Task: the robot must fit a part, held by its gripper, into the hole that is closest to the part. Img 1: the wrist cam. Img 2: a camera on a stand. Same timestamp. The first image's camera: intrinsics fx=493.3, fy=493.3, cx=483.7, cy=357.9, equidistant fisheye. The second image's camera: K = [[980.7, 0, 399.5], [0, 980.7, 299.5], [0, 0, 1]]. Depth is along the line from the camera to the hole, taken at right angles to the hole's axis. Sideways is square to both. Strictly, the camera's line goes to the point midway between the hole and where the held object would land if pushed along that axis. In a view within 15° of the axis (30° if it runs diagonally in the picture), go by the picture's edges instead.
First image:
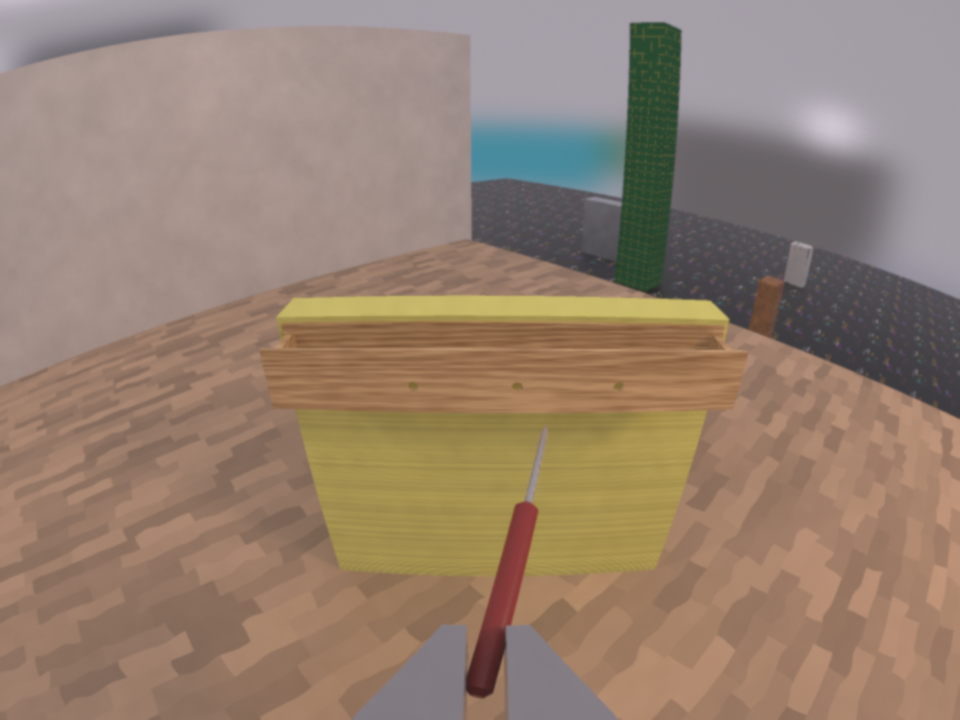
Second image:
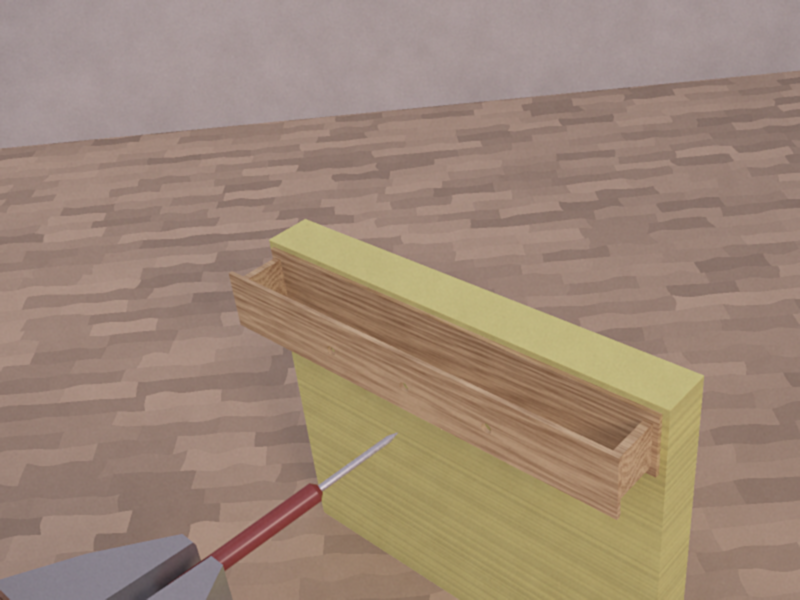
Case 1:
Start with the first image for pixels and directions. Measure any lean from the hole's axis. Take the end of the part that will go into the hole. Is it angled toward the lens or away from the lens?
Toward the lens
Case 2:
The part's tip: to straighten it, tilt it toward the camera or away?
Away, by 9.9°.
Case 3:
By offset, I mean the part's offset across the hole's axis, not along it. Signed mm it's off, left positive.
-8.0 mm
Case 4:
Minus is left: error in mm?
8.0 mm
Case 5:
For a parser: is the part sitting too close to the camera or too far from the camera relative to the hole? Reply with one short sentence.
It is too far from the camera.
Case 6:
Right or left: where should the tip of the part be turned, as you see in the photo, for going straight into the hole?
left
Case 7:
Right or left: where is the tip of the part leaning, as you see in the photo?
right
